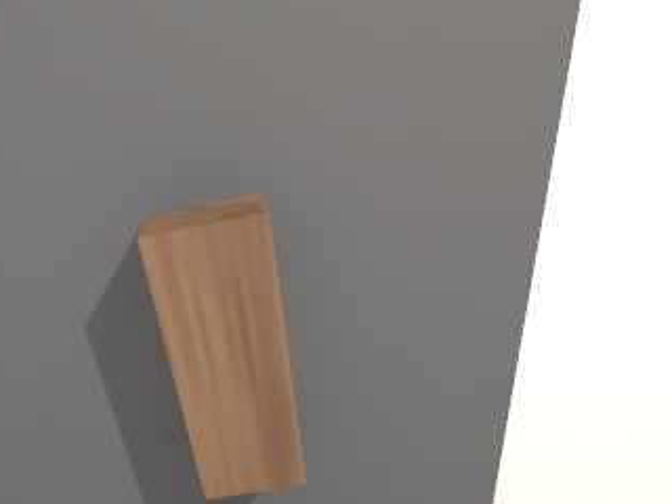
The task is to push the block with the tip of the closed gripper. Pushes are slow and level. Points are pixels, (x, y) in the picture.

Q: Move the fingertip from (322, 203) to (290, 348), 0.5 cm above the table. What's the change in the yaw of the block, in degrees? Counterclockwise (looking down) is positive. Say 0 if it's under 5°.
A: 0
